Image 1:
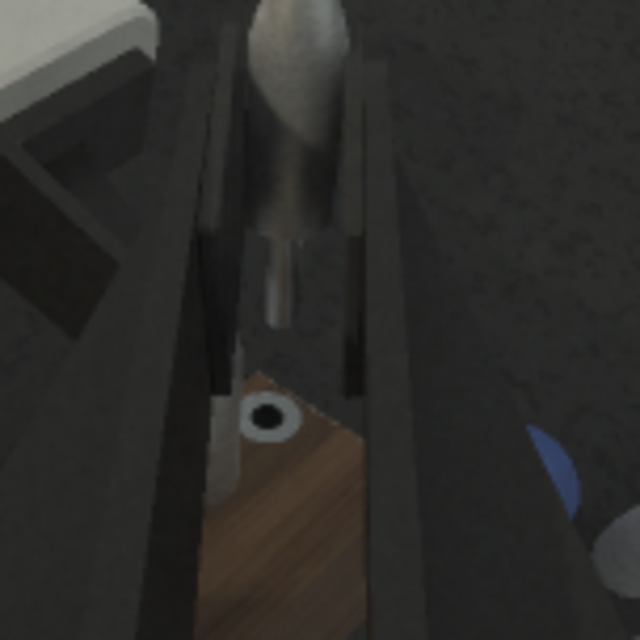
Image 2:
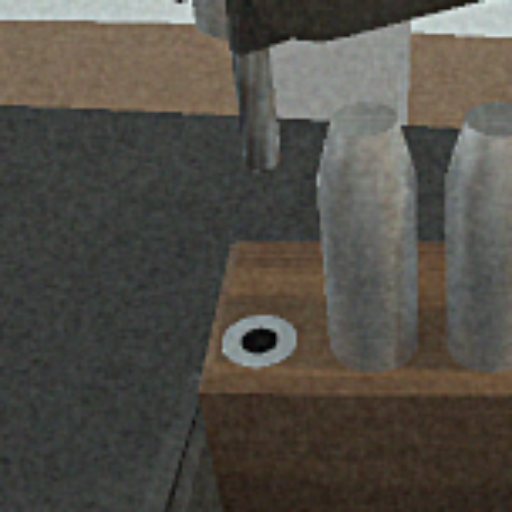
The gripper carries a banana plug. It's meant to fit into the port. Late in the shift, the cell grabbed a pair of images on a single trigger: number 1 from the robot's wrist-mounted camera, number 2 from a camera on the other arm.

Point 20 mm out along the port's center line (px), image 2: (241, 204)
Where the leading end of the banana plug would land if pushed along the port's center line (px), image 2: (281, 324)
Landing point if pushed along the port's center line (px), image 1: (272, 437)
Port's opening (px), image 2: (259, 340)
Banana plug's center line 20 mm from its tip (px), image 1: (288, 196)
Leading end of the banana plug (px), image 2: (263, 164)
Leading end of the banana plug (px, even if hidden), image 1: (279, 319)

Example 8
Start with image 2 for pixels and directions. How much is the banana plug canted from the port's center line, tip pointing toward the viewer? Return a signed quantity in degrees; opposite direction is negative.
0

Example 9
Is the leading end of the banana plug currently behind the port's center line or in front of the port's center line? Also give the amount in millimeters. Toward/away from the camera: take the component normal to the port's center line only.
2.4 mm behind

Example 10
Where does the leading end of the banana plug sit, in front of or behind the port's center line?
Behind
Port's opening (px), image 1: (267, 417)
